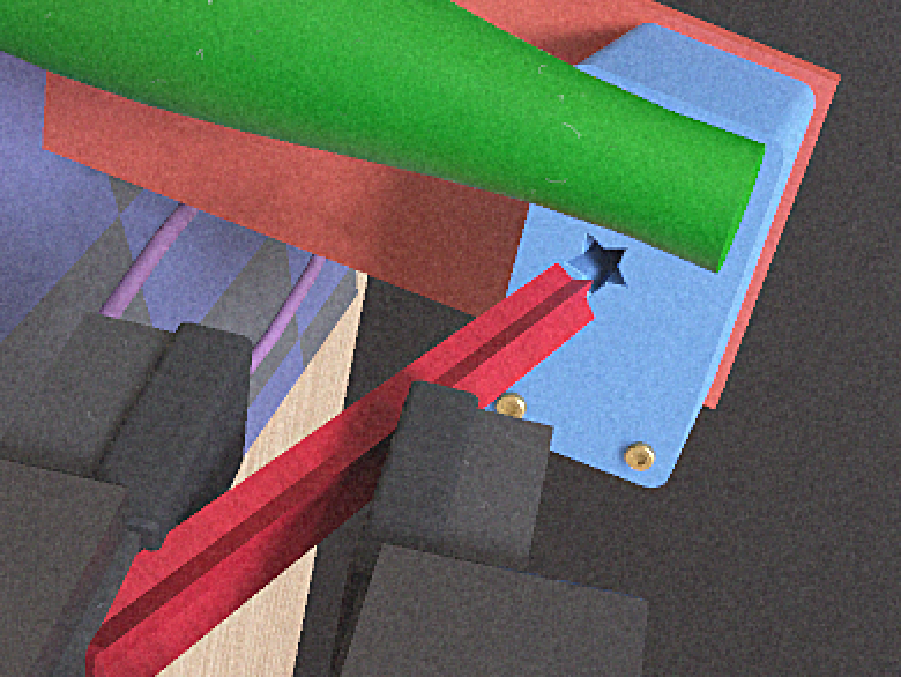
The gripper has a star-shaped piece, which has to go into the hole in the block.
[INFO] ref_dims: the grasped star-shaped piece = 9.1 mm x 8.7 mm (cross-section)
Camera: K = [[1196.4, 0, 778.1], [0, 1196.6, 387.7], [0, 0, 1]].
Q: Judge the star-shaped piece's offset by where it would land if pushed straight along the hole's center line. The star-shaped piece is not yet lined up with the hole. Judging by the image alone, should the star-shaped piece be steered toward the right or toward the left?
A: Toward the left
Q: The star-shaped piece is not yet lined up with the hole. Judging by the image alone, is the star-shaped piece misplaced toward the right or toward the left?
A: Toward the right
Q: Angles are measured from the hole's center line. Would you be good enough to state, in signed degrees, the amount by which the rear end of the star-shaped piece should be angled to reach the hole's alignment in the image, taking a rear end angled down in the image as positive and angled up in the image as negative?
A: -2°
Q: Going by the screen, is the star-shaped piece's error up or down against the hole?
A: The error is up on the screen.
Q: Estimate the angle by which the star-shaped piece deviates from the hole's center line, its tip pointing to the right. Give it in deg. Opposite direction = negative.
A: 12
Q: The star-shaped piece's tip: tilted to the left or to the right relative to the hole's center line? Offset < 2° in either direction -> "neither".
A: right
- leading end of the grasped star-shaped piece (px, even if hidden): x=570, y=293
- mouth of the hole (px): x=598, y=265
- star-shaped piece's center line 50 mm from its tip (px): x=331, y=473
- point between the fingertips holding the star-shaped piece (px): x=325, y=420
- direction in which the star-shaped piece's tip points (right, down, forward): [0.35, -0.44, 0.83]
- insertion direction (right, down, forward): [0.15, -0.43, 0.89]
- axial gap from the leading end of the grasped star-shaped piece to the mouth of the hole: 15.7 mm
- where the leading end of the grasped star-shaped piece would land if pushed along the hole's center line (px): x=602, y=255
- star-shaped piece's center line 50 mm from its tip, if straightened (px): x=420, y=472
